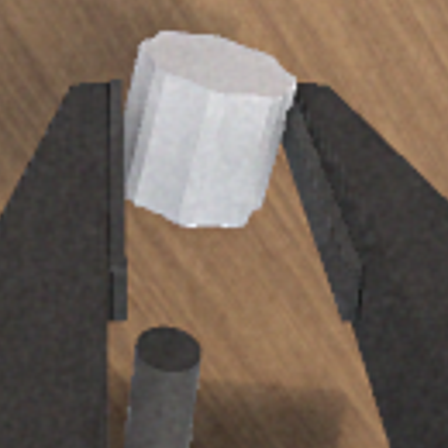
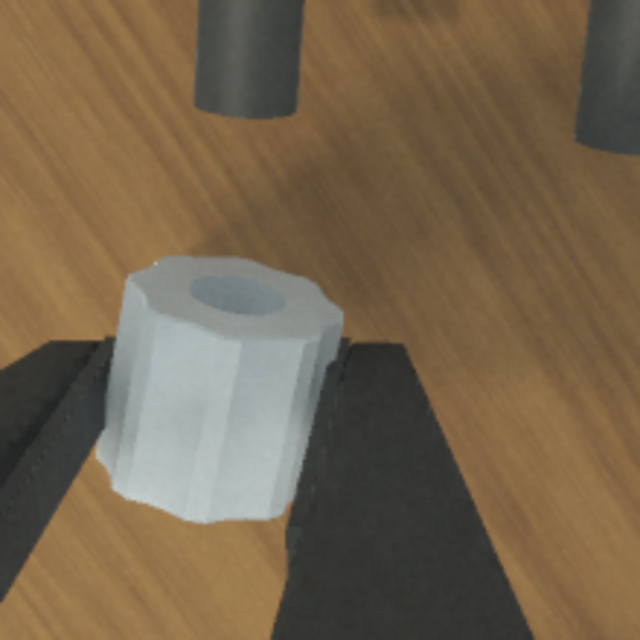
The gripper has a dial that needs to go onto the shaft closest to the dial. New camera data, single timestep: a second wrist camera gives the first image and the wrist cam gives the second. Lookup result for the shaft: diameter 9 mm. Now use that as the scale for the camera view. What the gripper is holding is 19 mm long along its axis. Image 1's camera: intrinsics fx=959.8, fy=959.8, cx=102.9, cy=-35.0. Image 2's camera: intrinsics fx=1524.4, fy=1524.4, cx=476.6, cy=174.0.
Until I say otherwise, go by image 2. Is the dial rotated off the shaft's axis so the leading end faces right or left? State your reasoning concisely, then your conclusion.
Leading end at (237, 295)
10 mm back along its center line: (218, 389)
If it were straight, that would be at (231, 392)
The difference has a component of 12.7 px left
At about 10.47 px/mm, that's 12.7 / 10.47 = 1.2 mm
Its rear end leans asin(1.2 / 10) = 7° that way, so its leading end points right
So: right
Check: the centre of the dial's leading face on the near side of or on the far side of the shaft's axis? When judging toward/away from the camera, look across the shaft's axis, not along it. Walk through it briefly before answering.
Image 2: leading end at (237, 295), shaft at (245, 107)
Image 1: leading end at (185, 187), shaft at (168, 348)
Let g be the gap along the axis, d the offset away from image 2's camera, and s the offset to the right in image 2
s ≈ 0.3 mm
In image 2 it looks 17.9 mm out along the axis: 0.98 g - 0.21 d = 17.9
In image 1 it looks 20.5 mm out along the axis: 0.78 g + 0.63 d - 0.01 s = 20.5
Solving: g = 19.9 mm, d = 7.8 mm
So: far side
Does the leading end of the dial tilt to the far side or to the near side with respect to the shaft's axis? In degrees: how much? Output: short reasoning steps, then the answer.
Leading end at (237, 295)
10 mm back along its center line: (218, 389)
If it were straight, that would be at (231, 392)
The difference has a component of 1.7 px to the far side
At about 4.06 px/mm, that's 1.7 / 4.06 = 0.4 mm
Its rear end leans asin(0.4 / 10) = 2° that way, so its leading end points to the near side
So: 2 degrees to the near side
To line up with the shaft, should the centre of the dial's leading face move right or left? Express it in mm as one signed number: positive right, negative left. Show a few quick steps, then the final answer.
Leading end at (237, 295), shaft at (245, 107)
Gap along the axis ≈ 20.0 mm
Pushed straight on, it lands at (250, 89)
Its miss has a component of 3.7 px right
Scale that way ≈ 11.32 px/mm
Offset = 3.7 / 11.32 = 0.3 mm
So: -0.3
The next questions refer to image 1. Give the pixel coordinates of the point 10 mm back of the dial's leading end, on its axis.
(202, 121)
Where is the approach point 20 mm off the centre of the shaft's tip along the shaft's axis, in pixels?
(184, 218)
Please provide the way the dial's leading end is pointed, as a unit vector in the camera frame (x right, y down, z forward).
[-0.21, 0.94, 0.27]
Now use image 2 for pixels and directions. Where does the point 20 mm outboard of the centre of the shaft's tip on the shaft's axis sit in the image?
(231, 323)
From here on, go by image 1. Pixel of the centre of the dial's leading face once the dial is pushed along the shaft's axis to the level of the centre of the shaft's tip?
(170, 311)
